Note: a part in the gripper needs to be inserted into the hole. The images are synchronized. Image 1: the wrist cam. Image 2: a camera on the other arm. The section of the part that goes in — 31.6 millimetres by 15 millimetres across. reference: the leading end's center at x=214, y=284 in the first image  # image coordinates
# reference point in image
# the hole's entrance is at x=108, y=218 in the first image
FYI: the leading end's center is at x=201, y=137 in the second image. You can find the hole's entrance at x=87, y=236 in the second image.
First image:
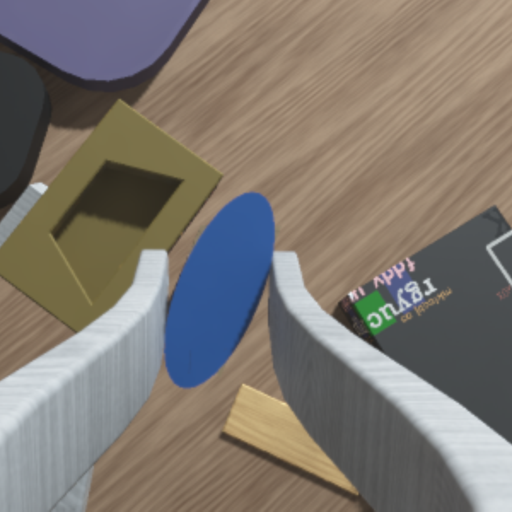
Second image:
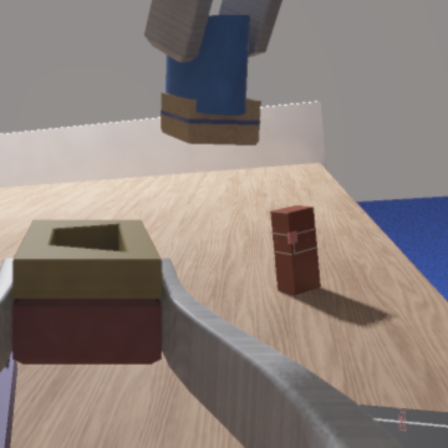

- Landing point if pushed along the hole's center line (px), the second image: x=200, y=236
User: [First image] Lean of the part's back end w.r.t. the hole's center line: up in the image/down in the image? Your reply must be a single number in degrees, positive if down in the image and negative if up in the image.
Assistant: +5
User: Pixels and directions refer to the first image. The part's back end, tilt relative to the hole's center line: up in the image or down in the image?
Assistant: Down
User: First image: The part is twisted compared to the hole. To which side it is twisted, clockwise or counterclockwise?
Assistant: Counterclockwise
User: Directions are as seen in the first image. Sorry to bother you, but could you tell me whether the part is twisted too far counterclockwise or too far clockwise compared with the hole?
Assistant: Counterclockwise
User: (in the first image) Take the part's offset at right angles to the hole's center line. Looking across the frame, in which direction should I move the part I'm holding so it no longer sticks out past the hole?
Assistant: To the left.
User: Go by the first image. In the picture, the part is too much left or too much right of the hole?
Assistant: Too much right
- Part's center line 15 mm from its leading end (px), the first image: x=217, y=285
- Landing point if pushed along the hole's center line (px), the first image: x=204, y=291
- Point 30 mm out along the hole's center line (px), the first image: x=105, y=197
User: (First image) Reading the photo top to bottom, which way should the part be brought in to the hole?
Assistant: Toward the top
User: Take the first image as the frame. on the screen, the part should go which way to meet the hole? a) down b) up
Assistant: b
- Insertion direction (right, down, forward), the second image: [0.00, 1.00, 0.06]
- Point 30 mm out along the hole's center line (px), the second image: x=87, y=118
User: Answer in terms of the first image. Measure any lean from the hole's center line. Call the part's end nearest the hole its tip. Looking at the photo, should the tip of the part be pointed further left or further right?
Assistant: It should be pointed further left.
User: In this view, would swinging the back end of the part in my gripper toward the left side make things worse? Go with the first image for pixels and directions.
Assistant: Yes
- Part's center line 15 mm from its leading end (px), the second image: x=203, y=77
